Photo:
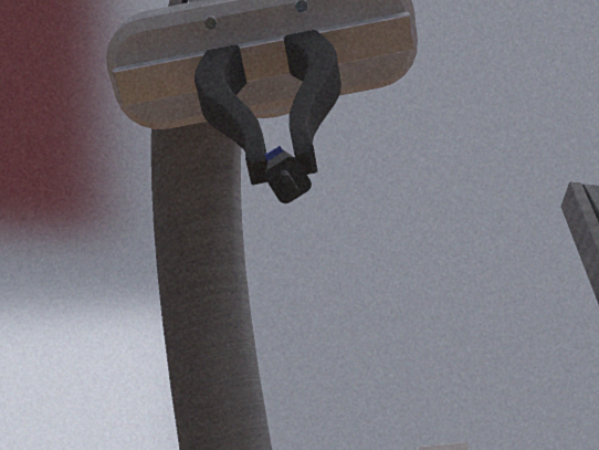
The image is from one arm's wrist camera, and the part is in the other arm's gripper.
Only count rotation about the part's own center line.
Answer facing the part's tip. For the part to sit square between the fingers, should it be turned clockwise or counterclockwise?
clockwise

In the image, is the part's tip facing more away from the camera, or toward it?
toward
